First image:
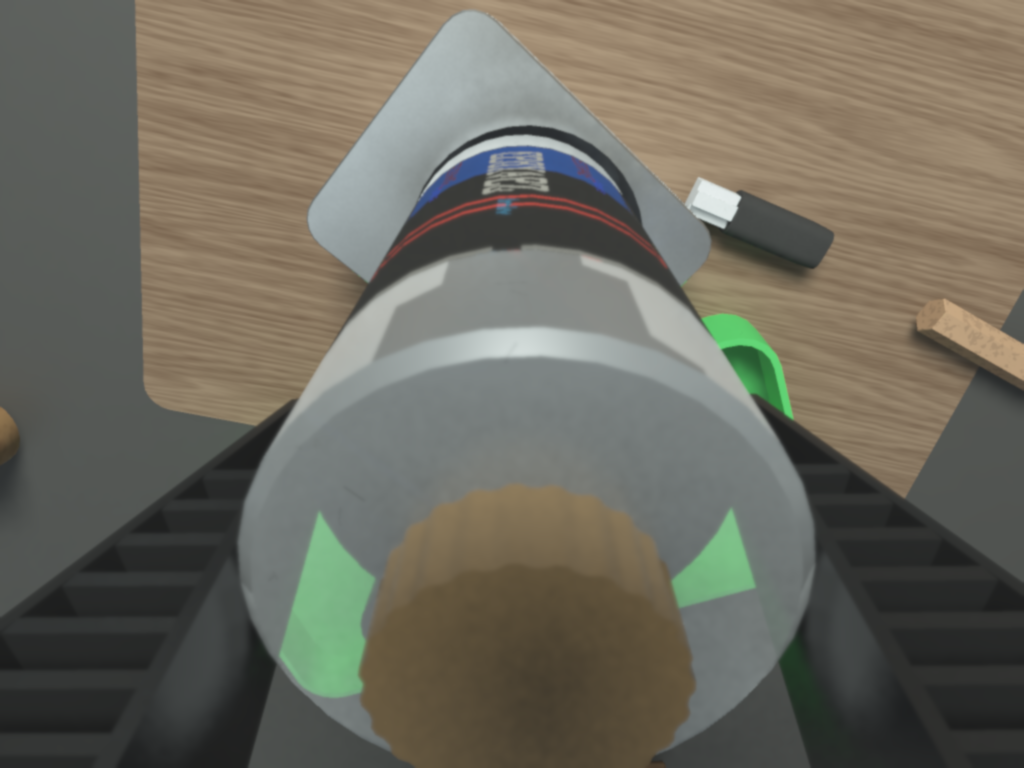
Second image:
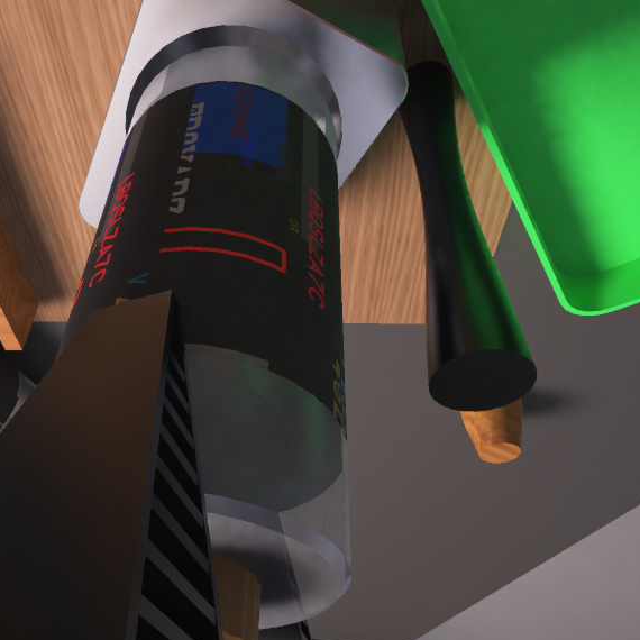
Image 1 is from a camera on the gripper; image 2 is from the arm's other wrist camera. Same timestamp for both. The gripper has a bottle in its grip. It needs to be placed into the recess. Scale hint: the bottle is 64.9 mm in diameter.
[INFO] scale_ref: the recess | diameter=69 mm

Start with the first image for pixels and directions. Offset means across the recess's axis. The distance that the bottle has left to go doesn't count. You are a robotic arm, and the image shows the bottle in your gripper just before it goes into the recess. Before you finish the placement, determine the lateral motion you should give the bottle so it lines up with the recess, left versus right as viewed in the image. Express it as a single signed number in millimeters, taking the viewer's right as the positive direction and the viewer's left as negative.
+1.4 mm
